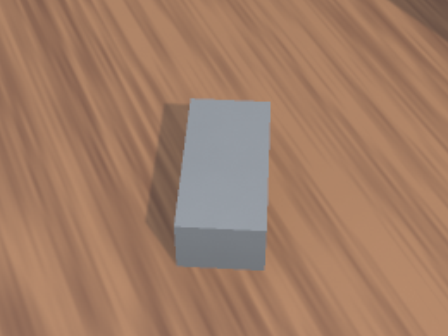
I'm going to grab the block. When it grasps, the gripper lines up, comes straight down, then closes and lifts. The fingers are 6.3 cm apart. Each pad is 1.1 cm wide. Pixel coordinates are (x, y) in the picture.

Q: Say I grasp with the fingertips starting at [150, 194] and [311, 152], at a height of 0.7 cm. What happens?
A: It's held firmly, and lifts cleanly.
